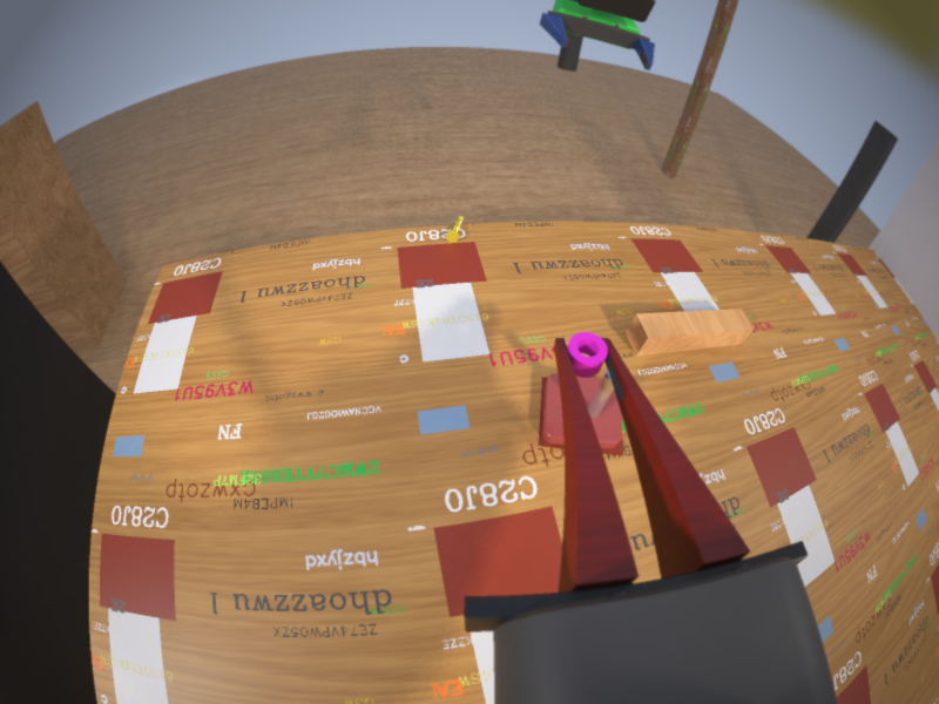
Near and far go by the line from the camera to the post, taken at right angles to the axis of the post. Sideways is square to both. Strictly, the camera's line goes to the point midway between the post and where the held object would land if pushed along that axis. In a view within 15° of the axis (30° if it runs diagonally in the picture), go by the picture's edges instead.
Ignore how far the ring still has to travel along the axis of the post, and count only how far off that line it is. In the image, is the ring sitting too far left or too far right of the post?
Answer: Left

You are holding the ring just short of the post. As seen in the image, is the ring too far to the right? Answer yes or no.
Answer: No
